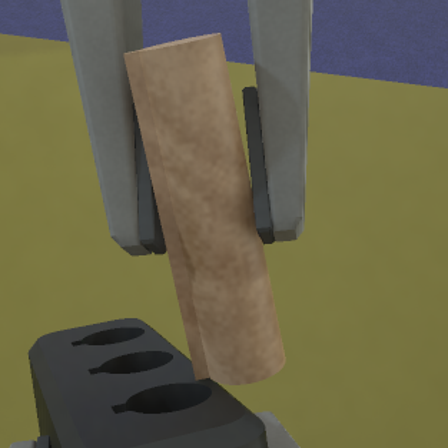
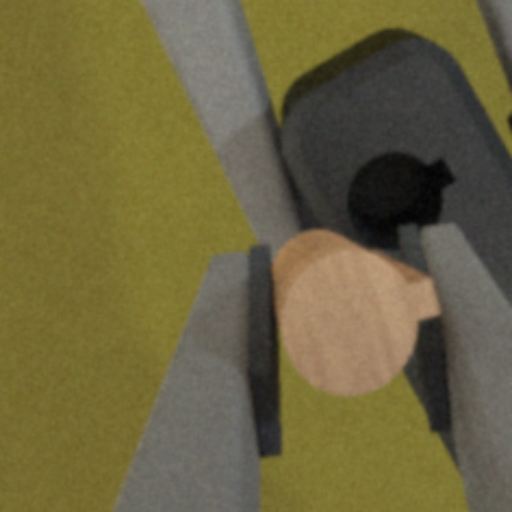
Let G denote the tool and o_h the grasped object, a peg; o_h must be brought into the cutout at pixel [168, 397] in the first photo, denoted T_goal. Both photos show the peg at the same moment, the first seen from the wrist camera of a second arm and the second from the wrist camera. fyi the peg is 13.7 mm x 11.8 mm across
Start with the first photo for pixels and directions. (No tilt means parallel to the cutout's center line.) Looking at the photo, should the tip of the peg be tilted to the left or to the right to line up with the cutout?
To the left.
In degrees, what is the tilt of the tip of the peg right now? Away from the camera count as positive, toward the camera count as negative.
+9°
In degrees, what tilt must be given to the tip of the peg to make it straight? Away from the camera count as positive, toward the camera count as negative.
-9°
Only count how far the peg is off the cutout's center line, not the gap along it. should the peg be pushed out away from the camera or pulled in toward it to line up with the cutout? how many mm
pulled in toward the camera, 6 mm
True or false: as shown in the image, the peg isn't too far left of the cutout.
True
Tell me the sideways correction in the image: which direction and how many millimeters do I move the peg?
Left, 12 mm
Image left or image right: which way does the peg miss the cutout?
Image right
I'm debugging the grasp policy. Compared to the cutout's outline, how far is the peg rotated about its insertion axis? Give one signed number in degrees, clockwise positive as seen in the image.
15°
